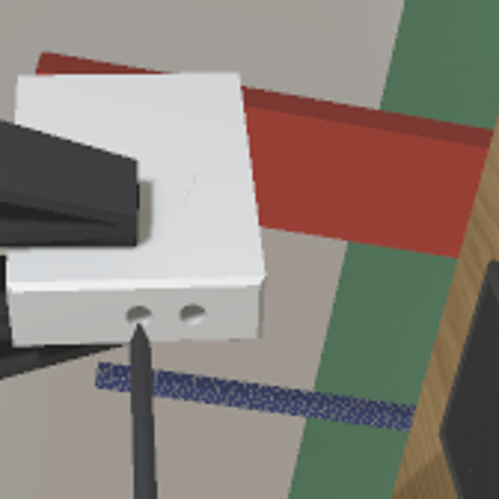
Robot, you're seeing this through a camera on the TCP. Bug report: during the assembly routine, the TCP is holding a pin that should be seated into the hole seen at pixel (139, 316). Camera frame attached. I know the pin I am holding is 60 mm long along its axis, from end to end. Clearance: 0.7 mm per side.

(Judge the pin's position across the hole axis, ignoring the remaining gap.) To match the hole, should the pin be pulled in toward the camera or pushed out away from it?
Pushed out

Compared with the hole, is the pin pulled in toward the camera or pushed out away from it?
Pulled in

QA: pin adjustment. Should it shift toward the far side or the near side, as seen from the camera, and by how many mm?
Far side, 20.6 mm
